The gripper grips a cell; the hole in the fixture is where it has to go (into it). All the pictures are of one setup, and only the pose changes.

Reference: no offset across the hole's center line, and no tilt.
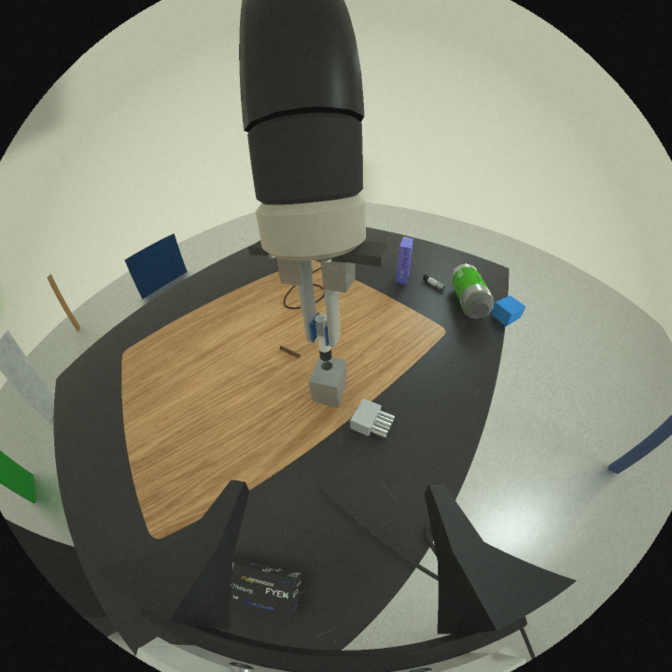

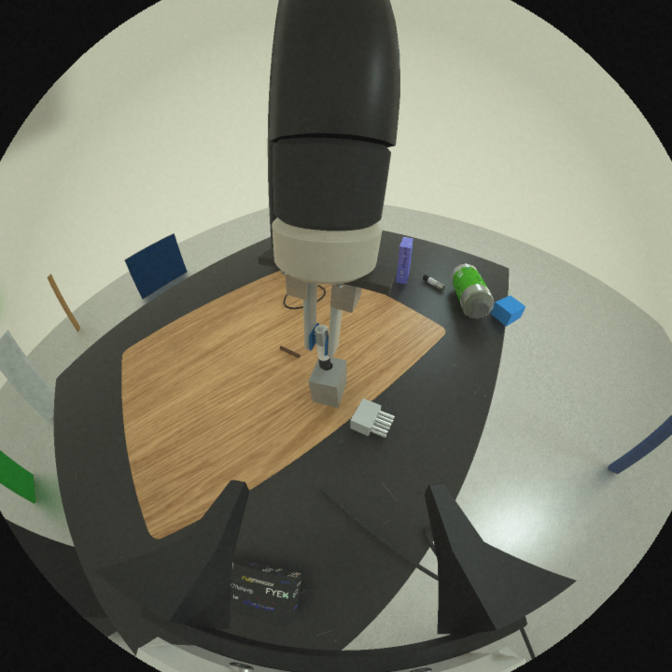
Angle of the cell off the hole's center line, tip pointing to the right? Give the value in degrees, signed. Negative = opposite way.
0
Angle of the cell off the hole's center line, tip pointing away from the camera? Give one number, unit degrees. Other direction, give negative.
0
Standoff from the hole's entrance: 0.2 mm

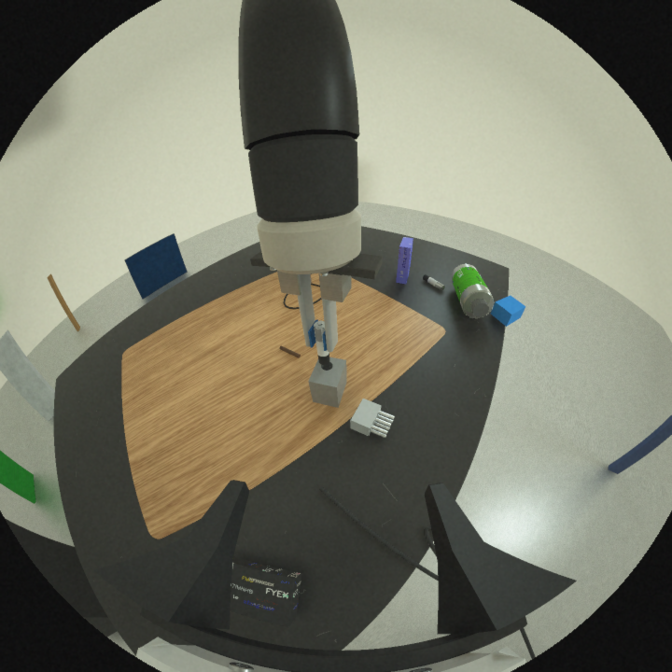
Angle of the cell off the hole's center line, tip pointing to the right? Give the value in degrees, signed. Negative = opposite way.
0
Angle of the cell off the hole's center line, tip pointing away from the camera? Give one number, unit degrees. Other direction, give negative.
0
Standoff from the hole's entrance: 1.6 mm
